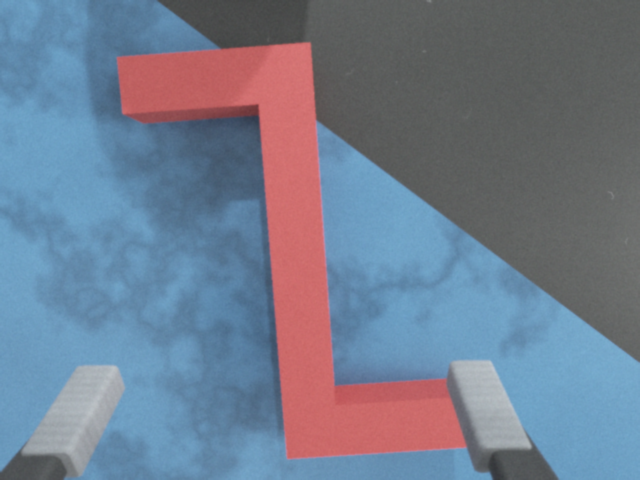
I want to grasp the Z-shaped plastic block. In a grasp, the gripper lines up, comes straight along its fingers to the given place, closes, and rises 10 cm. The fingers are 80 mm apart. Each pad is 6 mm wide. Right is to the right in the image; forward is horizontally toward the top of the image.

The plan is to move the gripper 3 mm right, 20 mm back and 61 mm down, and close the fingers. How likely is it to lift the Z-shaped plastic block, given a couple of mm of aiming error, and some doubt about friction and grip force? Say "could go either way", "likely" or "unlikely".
unlikely

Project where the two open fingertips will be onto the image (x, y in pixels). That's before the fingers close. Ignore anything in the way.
(204, 364) and (408, 362)

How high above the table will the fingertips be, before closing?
-11 mm
